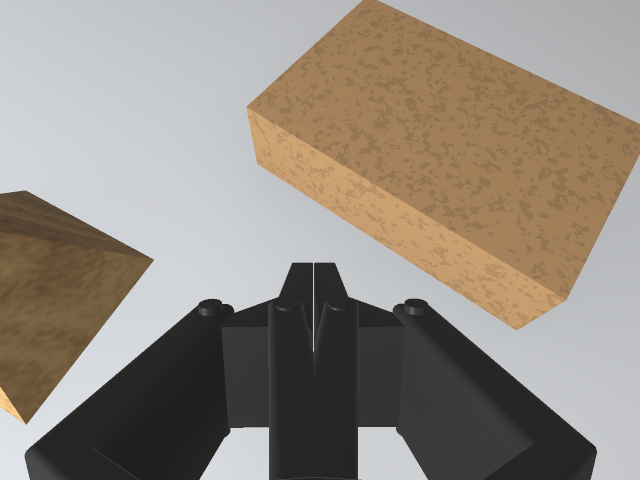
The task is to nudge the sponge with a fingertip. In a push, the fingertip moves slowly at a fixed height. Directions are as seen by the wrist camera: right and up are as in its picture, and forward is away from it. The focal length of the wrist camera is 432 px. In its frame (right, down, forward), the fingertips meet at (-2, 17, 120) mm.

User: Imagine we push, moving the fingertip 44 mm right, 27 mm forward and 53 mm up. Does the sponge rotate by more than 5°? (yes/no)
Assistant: no

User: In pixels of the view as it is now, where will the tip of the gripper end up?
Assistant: (444, 134)

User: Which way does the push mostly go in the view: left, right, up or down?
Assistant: up

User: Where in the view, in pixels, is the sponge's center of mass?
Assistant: (435, 148)
